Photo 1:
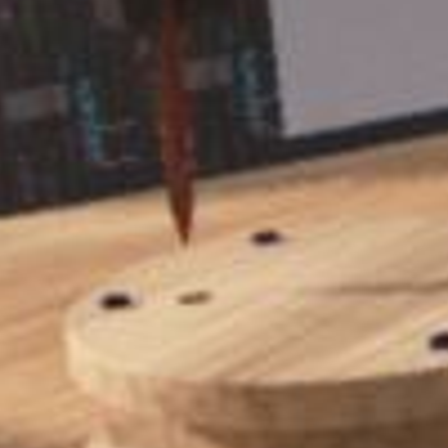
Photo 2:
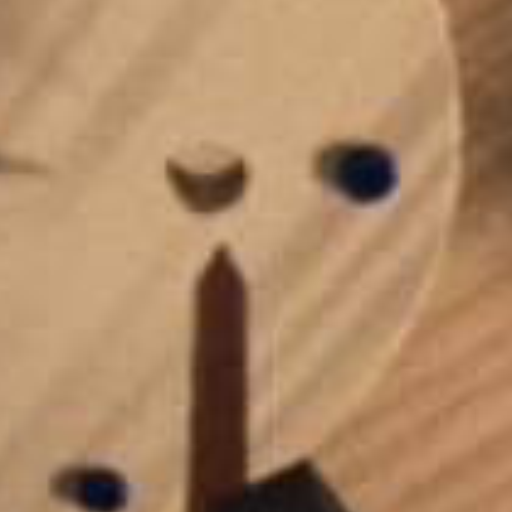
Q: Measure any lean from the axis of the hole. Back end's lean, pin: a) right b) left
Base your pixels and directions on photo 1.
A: a

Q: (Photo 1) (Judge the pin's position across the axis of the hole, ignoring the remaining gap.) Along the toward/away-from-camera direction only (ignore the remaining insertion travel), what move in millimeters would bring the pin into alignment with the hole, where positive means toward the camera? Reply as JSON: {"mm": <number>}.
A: {"mm": 2}

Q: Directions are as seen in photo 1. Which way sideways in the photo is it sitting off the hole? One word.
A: left

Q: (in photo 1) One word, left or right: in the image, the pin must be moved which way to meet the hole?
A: right

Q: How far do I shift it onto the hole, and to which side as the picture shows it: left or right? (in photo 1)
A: 1 mm to the right
